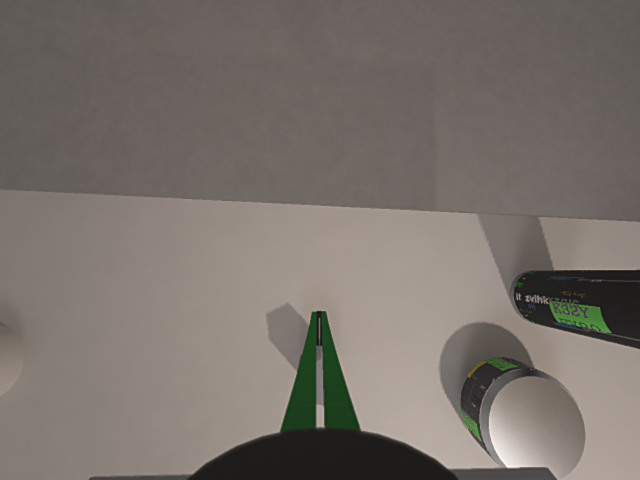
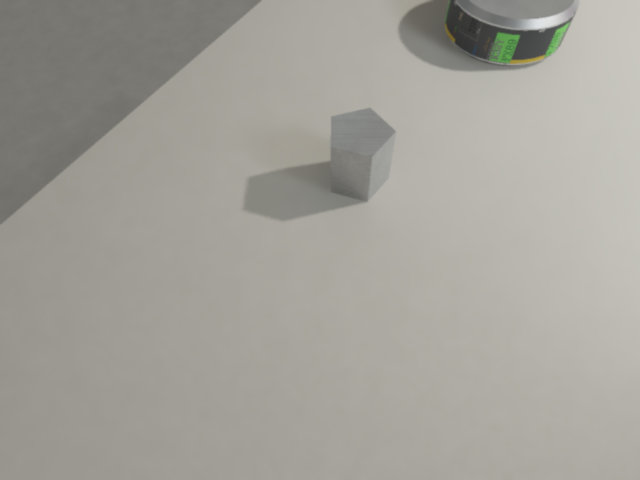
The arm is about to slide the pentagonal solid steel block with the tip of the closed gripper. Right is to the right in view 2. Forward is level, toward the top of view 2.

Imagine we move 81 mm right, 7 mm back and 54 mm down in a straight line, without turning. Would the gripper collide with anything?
No.
